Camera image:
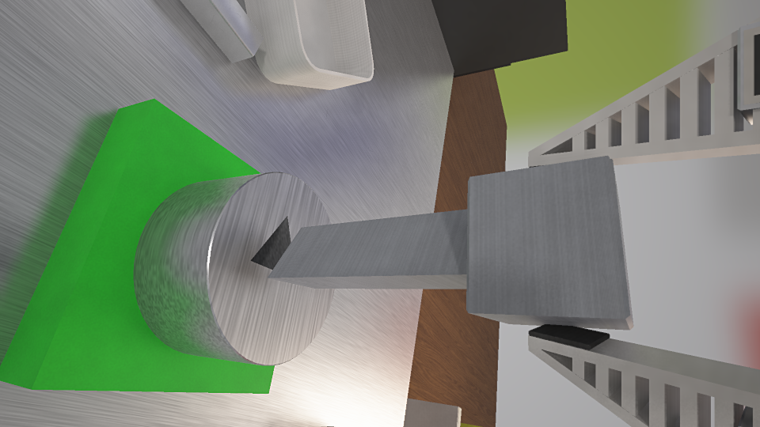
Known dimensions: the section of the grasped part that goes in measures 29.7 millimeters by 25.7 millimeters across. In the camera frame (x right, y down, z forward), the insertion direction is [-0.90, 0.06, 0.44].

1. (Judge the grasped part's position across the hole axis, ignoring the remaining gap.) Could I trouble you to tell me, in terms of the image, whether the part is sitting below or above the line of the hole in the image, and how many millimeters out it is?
Below, 6 mm
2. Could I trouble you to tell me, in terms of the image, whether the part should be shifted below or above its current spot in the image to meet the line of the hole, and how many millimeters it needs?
Above, 6 mm
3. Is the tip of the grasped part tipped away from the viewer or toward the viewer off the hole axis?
Away
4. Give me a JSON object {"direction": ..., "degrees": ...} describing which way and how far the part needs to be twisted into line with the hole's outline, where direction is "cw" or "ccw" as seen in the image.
{"direction": "cw", "degrees": 5}
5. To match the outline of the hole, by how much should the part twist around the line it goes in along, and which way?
Clockwise, 5°.
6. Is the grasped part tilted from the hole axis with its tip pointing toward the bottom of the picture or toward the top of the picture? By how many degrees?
Down, 2°
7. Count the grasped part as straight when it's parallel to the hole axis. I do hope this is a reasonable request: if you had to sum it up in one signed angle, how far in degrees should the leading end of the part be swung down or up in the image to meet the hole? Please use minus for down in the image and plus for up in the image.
+2°
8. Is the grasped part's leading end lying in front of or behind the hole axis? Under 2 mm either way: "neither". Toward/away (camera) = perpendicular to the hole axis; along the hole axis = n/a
In front
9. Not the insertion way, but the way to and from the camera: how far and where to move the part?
4 mm farther from the camera
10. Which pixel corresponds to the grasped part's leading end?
[295, 264]
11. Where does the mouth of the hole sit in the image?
[279, 251]
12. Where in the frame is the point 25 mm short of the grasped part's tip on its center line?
[340, 262]
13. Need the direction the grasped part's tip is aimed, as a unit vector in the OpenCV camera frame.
[-0.84, 0.10, 0.53]
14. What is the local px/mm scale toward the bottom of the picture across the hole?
2.1
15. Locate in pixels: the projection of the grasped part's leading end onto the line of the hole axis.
[301, 251]
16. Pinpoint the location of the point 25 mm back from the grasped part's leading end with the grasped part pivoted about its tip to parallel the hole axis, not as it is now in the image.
[343, 264]
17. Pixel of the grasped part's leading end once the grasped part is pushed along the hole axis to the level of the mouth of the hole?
[273, 264]
